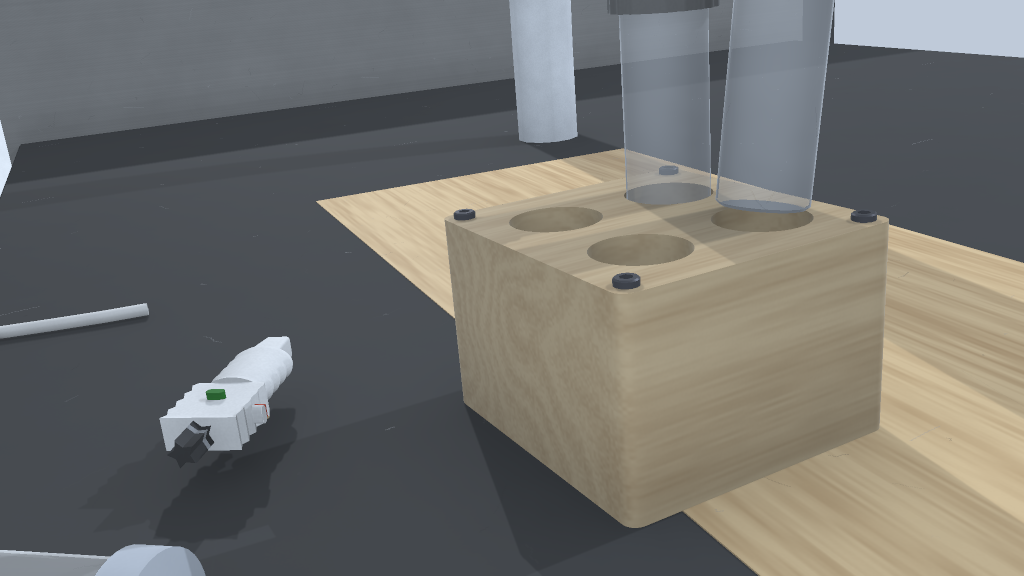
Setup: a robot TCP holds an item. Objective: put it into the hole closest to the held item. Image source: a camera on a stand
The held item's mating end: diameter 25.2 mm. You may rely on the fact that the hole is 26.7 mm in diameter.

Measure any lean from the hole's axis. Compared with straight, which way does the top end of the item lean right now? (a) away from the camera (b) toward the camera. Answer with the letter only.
a
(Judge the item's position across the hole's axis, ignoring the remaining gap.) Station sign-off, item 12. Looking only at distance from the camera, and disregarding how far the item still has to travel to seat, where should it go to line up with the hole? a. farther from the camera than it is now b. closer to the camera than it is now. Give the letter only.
b
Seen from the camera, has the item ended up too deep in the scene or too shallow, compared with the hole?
Too deep
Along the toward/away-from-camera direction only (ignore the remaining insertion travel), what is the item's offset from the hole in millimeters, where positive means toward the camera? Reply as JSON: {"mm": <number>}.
{"mm": -5}
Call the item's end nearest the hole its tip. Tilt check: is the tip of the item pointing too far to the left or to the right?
left
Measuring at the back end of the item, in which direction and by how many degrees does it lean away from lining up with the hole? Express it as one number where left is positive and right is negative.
-5°
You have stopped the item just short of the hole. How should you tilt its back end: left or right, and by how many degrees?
Left, 5°
